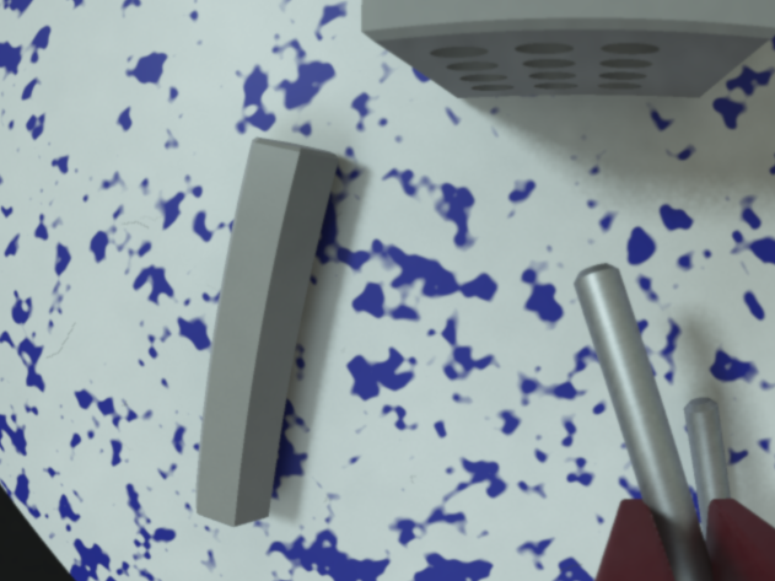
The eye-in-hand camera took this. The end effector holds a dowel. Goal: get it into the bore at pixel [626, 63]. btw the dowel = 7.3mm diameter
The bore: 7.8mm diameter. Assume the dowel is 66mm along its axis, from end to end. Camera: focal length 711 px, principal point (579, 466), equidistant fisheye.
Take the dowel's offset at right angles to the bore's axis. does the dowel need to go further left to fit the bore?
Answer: no

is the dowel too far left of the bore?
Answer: yes

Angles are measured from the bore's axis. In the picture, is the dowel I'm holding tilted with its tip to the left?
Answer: Yes

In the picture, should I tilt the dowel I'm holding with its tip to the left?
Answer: No

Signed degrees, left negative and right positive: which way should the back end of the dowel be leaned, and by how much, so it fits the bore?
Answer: -19°

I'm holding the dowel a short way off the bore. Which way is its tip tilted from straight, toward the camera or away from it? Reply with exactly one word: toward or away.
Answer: away

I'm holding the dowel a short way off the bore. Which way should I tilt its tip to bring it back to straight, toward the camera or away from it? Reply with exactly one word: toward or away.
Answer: toward

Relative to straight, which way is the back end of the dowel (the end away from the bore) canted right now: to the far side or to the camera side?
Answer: Camera side
